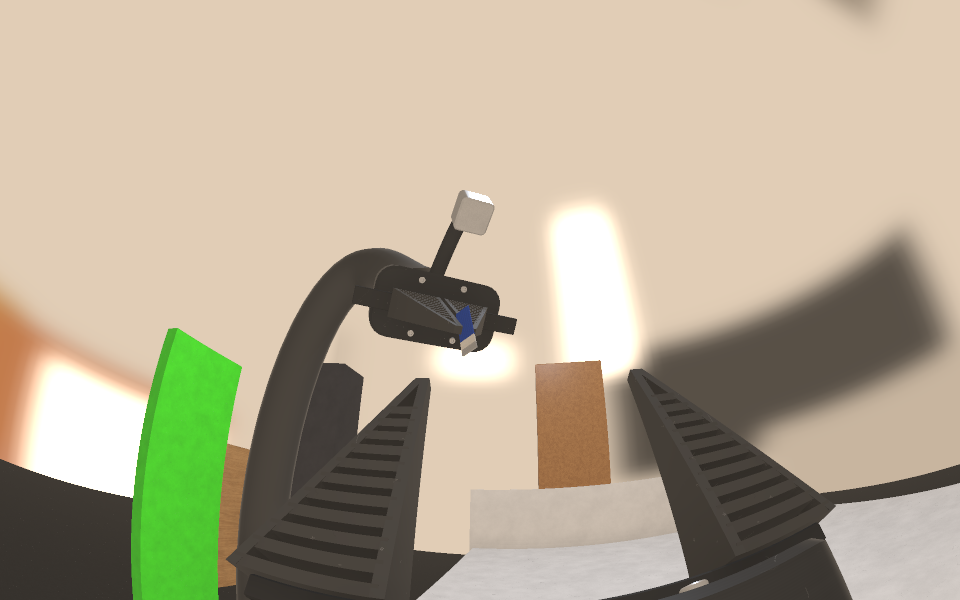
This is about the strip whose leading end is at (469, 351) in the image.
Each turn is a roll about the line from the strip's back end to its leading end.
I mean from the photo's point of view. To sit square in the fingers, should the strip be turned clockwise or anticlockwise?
anticlockwise
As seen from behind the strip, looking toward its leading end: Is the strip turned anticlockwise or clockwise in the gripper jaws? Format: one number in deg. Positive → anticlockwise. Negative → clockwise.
30
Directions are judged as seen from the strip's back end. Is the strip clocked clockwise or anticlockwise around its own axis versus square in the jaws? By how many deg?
anticlockwise, 30°
